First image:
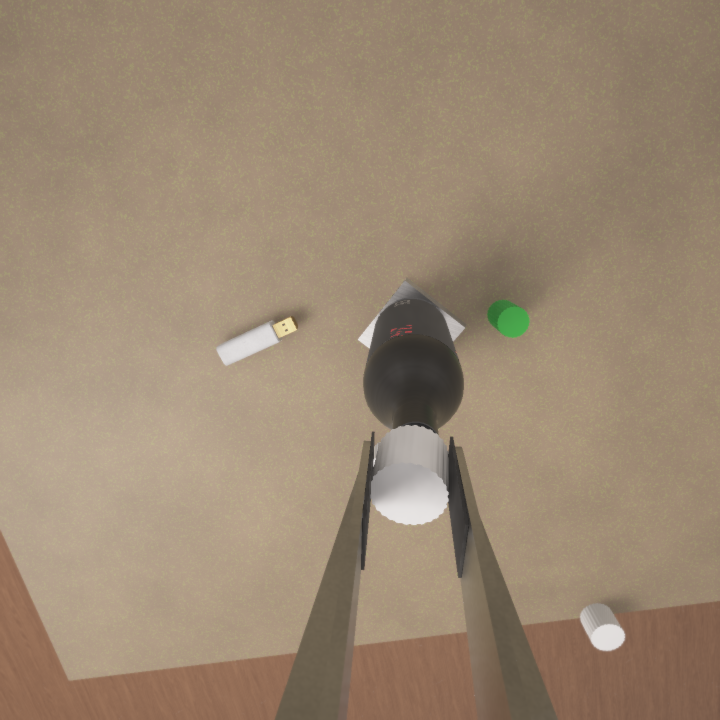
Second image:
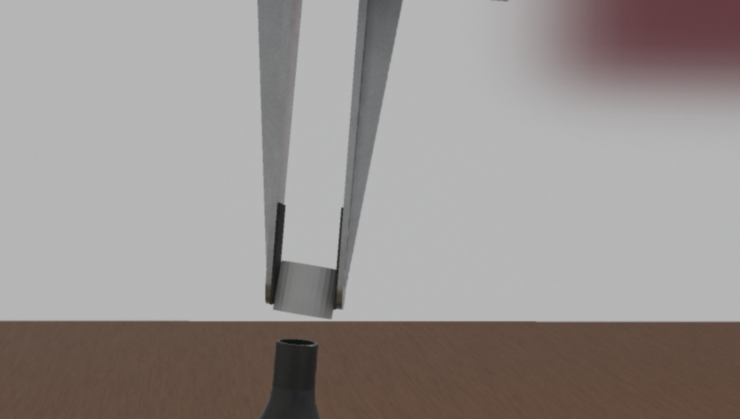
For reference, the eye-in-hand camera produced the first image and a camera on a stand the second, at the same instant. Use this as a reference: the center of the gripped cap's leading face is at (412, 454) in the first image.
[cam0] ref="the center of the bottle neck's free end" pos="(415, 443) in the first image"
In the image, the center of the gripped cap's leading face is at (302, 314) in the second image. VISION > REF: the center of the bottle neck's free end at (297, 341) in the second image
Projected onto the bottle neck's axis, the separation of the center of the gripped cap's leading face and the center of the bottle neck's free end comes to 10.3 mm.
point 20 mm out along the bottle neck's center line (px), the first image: (417, 478)
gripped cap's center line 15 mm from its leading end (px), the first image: (409, 488)
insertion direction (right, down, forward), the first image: [0.09, -0.32, 0.94]
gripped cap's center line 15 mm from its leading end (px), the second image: (309, 272)
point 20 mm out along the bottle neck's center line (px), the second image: (301, 286)
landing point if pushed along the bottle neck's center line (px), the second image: (299, 342)
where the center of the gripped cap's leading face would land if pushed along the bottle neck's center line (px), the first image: (412, 438)

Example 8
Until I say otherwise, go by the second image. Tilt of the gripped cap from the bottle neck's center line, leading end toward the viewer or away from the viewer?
toward

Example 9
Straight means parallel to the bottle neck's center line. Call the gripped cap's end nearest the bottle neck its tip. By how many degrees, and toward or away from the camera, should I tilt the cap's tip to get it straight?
6.3 degrees, away from the camera.

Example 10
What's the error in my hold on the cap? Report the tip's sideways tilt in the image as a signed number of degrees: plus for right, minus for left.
-5.2°

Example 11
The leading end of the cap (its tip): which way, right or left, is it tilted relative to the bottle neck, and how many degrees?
Left, 5.2°

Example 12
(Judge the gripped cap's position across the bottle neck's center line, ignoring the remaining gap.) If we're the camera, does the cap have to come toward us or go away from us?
away from us

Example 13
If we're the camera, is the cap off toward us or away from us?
toward us

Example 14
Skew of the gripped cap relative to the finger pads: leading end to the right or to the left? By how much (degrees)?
left, 5.0 deg

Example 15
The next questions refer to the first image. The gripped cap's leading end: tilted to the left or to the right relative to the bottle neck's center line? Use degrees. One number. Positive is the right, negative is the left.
+5.2

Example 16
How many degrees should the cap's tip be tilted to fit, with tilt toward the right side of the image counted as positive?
-5.2°
